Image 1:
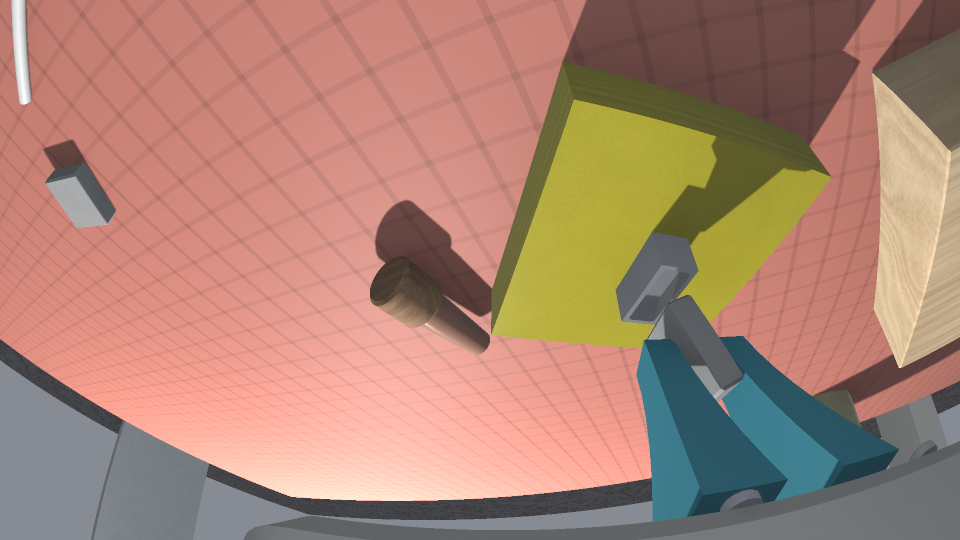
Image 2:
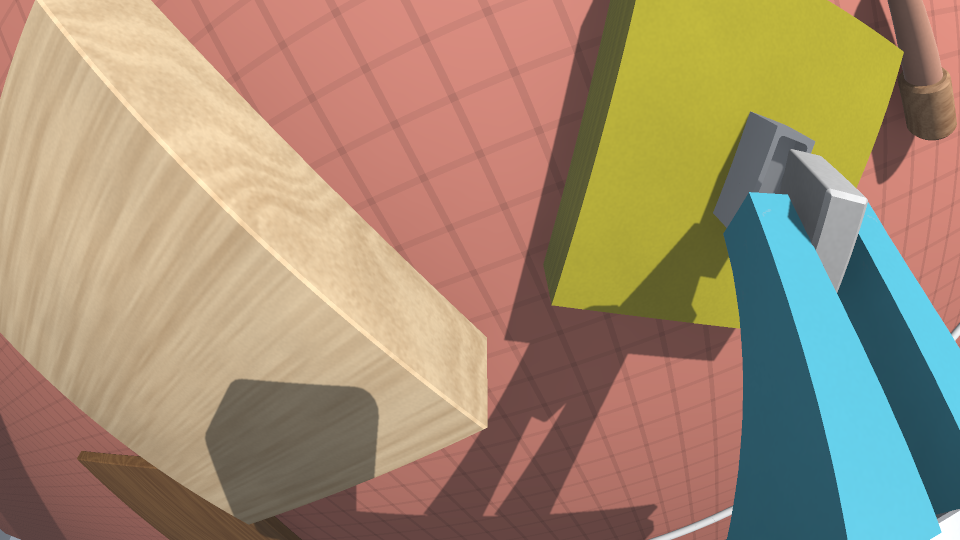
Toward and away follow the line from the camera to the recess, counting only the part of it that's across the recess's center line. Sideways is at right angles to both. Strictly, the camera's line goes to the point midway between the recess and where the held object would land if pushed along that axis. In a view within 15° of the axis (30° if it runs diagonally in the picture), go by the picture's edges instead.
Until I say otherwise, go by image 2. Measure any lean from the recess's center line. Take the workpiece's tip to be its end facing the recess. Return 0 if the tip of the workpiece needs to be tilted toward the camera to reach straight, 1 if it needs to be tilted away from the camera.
0
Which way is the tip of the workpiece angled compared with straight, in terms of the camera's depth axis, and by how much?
Away from the camera, 20.8°
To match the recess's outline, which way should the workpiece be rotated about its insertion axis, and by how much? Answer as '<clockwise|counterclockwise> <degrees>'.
clockwise 10.6
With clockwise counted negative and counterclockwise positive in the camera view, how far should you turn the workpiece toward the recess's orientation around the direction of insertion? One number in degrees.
-10.6°
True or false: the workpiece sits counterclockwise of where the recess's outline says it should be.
True.
